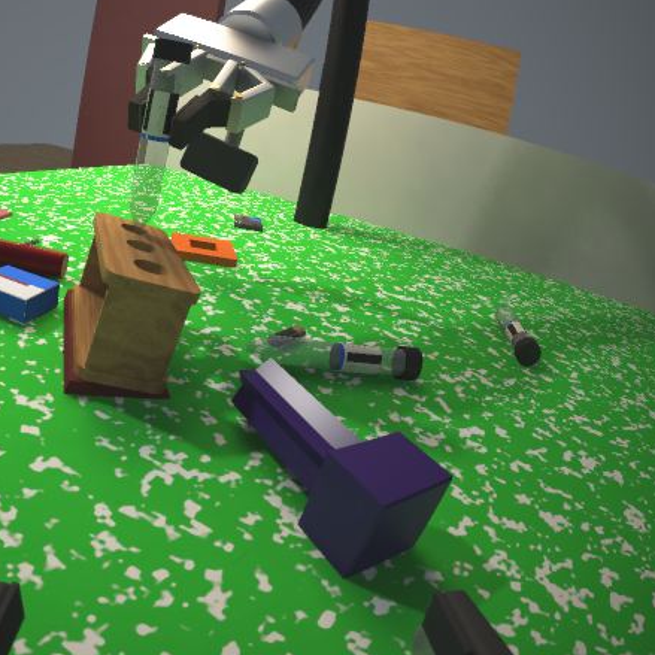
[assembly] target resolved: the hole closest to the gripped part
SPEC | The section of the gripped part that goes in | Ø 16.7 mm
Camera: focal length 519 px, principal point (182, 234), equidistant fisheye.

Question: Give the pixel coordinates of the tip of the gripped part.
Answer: (138, 230)

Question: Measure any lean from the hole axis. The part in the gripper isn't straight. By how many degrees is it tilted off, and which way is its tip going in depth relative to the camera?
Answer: 4.7°, tip away from the camera

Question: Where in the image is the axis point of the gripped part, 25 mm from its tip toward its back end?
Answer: (146, 189)

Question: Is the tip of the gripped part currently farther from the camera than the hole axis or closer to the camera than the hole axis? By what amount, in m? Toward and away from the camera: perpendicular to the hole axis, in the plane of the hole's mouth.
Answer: Hard to tell from this view: somewhere between 0.0130 m closer and 0.0030 m farther. I'd look again from closer, or from another side.

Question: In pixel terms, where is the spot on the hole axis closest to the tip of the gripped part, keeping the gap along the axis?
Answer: (135, 228)

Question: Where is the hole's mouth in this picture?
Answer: (135, 229)

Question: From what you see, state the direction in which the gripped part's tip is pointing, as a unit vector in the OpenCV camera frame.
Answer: [-0.19, 0.93, 0.31]

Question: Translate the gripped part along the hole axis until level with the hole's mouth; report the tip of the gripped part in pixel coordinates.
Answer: (138, 230)

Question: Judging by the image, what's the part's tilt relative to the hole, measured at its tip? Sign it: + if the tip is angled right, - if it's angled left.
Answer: 7.5°

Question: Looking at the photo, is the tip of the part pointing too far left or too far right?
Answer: It's pointing too far right.

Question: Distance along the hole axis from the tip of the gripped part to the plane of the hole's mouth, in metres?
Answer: 0.0005 m

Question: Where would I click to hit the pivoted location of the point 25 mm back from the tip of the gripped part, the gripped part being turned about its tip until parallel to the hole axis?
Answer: (151, 189)

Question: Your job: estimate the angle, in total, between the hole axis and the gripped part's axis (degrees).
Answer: 8.9
